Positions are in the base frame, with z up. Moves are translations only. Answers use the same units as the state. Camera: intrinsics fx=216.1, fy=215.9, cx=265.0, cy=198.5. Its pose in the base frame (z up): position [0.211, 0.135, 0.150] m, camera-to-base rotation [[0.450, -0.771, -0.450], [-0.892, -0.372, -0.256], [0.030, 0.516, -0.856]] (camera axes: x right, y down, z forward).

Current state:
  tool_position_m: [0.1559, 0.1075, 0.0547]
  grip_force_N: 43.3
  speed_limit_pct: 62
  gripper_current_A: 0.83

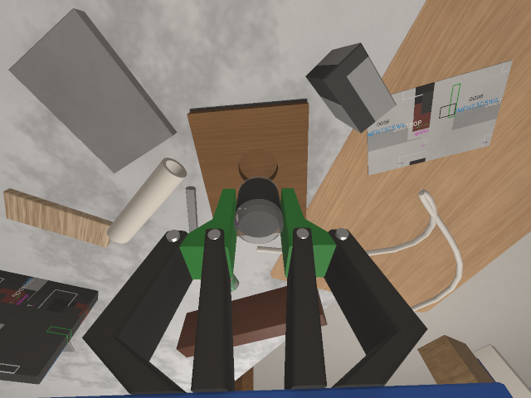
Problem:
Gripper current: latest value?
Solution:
0.83 A
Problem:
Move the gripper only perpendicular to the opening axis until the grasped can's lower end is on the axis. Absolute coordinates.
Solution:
[0.1595, 0.1094, 0.0547]
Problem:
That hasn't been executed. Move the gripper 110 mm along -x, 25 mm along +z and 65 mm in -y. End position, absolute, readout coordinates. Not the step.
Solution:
[0.0459, 0.0425, 0.0797]
